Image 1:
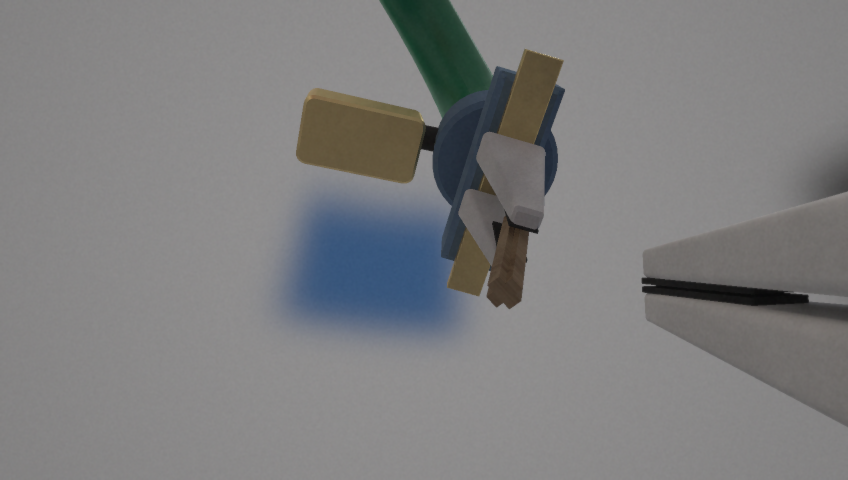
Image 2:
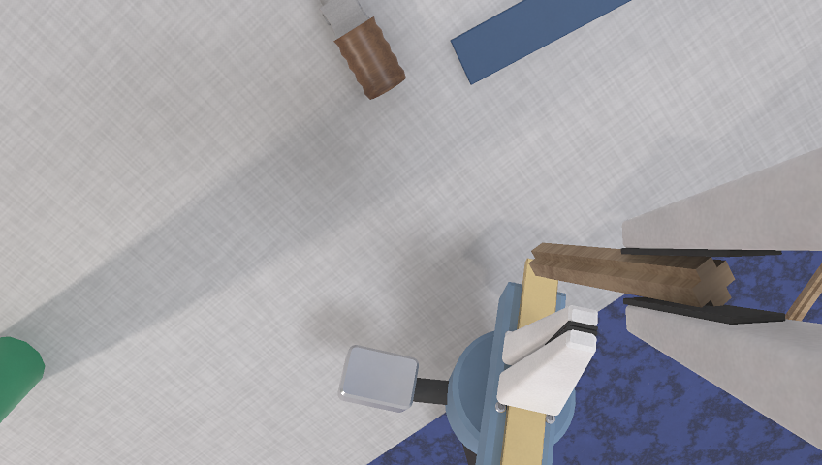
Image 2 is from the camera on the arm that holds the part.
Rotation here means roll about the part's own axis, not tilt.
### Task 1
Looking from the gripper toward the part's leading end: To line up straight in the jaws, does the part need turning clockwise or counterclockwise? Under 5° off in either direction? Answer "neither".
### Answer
clockwise
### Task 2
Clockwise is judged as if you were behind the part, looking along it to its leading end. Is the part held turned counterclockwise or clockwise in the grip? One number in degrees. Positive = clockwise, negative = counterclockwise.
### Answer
-31.2
